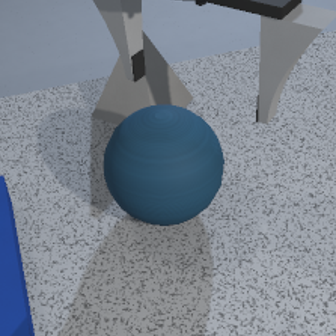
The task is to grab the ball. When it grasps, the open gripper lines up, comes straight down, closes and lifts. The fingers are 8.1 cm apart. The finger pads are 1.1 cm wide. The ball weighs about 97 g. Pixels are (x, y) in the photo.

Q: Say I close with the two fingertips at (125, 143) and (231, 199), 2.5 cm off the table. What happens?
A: It's held firmly, and lifts cleanly.
